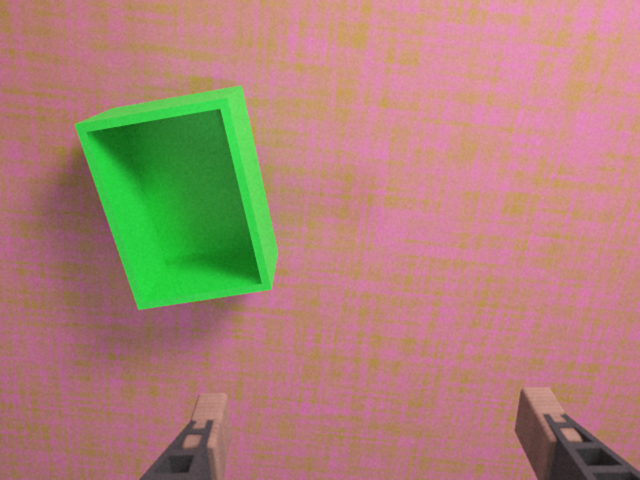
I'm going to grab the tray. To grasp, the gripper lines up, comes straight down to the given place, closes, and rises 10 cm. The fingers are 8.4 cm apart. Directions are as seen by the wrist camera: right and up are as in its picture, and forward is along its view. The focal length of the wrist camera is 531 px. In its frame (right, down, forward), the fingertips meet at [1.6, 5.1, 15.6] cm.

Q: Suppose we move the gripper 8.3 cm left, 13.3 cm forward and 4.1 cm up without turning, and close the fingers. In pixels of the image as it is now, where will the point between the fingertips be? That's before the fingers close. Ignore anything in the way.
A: [196, 256]

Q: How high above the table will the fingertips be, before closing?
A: 1.5 cm

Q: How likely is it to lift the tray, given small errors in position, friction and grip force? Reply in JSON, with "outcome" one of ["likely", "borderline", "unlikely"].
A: {"outcome": "borderline"}

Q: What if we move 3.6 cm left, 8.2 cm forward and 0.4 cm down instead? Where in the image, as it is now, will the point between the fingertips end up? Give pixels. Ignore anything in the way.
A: [274, 361]

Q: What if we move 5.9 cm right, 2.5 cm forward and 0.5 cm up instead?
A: [540, 374]
